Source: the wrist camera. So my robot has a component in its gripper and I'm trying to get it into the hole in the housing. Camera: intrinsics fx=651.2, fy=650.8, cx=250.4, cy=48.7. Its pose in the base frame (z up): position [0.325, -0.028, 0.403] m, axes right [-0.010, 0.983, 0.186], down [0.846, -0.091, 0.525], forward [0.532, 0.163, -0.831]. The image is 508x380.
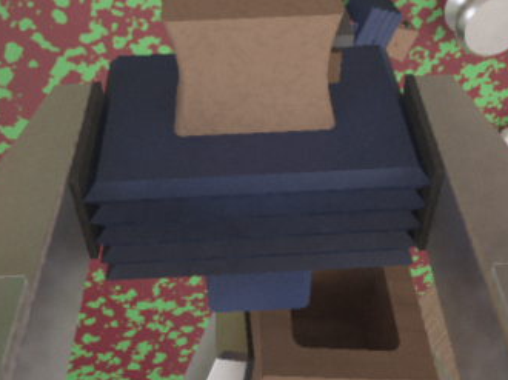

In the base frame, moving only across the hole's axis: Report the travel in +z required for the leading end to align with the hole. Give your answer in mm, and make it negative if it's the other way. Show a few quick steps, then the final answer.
Move right ≈ 17.0 mm, along [0.10, 0.90, 0.42]
Move away from the camera ≈ 0.6 mm, along [-0.01, 0.43, -0.90]
z: 17.0 × 0.42 + 0.6 × -0.9 = 6.6 mm
So: 6.6

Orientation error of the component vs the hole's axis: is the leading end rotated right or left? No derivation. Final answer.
Right

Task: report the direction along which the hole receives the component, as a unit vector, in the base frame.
[0.99, -0.09, -0.05]

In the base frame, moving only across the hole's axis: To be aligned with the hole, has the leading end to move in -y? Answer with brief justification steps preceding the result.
Move right ≈ 17.0 mm, along [0.10, 0.90, 0.42]
Move away from the camera ≈ 0.6 mm, along [-0.01, 0.43, -0.90]
y: 17.0 × 0.9 + 0.6 × 0.43 = 15.6 mm
So: No

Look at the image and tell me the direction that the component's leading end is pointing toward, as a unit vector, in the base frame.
[0.99, 0.05, -0.10]

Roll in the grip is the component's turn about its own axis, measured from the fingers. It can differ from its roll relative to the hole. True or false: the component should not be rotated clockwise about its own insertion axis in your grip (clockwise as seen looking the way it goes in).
False

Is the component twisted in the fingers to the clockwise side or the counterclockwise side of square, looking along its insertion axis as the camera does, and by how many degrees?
the counterclockwise side, 2 degrees

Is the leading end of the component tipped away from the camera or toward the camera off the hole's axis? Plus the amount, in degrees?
Away, 6°

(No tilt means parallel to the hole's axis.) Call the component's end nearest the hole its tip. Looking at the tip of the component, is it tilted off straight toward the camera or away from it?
Away
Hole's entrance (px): (340, 300)
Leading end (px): (256, 267)
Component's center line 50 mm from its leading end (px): (252, 69)
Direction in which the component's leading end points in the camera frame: [0.02, 0.78, 0.62]
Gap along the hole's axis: 3.3 mm
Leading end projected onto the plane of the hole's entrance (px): (254, 278)
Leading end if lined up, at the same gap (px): (343, 290)
